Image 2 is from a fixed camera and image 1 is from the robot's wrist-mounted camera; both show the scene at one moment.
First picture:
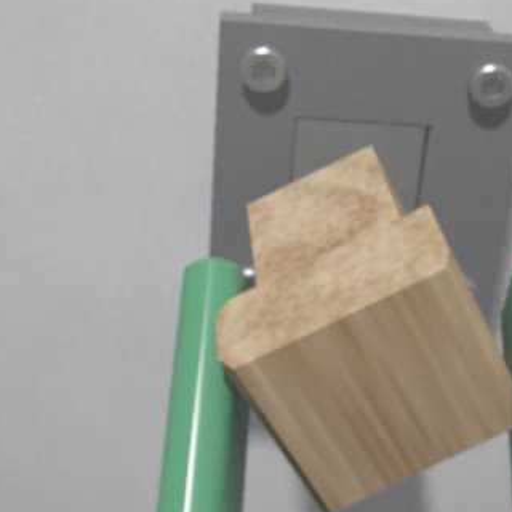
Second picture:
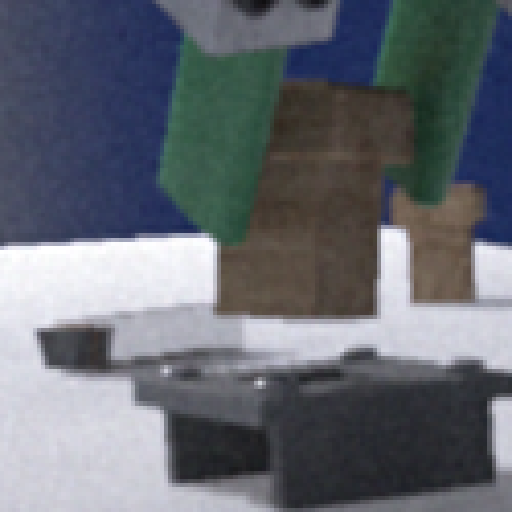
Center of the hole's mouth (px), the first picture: [357, 183]
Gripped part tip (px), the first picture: [337, 227]
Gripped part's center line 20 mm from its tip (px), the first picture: [365, 326]
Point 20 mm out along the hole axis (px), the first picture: [370, 266]
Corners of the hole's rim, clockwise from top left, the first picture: [297, 119], [430, 128], [414, 243], [287, 237]
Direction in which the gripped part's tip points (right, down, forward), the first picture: [-0.18, -0.43, 0.88]
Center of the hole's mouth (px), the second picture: [313, 376]
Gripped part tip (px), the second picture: [296, 317]
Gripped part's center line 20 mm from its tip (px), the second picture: [301, 168]
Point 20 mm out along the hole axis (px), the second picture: [304, 229]
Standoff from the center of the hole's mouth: 8.3 mm
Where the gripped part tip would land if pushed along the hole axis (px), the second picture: [300, 379]
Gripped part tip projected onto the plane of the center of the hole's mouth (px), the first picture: [334, 195]

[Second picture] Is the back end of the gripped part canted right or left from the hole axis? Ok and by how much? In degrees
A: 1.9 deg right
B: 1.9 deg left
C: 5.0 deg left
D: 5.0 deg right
D

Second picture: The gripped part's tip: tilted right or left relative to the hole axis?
Left

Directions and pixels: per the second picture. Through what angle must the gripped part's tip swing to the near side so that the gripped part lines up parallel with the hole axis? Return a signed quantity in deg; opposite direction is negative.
-1.6

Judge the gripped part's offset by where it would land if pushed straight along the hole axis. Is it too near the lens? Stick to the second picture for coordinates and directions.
Yes

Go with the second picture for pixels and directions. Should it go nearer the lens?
No

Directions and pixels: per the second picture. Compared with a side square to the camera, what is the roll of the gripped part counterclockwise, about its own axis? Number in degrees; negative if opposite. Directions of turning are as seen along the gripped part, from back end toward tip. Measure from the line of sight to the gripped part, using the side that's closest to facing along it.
-33.3

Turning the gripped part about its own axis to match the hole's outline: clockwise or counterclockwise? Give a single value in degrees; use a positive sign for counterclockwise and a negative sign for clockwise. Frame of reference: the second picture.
-30.2

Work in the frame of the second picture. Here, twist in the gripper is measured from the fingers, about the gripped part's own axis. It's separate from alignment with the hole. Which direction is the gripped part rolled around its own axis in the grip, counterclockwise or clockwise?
Counterclockwise

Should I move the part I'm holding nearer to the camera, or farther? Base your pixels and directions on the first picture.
I should move it nearer.

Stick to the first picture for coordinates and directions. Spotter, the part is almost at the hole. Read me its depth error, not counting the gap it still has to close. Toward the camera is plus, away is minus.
-1.2 mm
